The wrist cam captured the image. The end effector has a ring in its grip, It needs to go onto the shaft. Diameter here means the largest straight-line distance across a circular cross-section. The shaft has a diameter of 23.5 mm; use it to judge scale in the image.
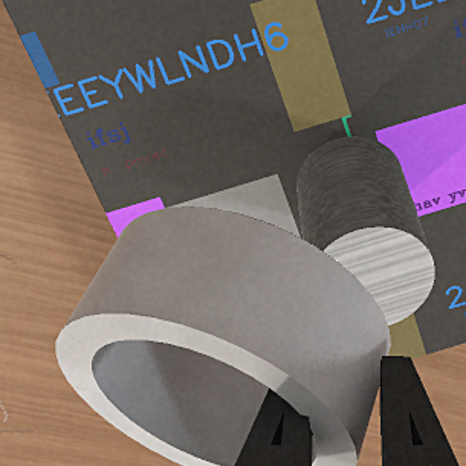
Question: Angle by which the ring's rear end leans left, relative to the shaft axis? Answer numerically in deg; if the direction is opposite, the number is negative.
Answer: 26
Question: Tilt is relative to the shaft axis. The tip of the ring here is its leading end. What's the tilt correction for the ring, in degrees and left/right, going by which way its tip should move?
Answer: 26° left
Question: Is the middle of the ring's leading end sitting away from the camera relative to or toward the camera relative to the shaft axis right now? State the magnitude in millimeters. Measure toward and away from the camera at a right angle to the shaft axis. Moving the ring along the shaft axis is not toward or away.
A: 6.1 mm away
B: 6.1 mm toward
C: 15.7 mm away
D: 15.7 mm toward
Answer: D
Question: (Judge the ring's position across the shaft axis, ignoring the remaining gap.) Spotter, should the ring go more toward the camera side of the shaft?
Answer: No
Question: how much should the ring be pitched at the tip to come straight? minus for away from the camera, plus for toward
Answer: -15°
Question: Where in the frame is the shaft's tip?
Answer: (372, 279)
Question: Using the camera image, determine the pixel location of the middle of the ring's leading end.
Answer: (250, 302)
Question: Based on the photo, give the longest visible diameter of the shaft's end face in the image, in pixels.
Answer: 127
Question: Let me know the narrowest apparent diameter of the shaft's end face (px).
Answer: 99
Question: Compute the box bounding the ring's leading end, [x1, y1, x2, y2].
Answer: [118, 205, 390, 385]
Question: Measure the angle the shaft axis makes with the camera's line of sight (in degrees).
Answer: 41
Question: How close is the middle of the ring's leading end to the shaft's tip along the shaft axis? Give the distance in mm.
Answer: 18.9 mm
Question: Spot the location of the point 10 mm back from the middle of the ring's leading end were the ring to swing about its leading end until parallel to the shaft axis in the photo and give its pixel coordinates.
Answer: (251, 350)
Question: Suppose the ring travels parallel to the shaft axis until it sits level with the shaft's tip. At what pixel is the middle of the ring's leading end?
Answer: (247, 228)
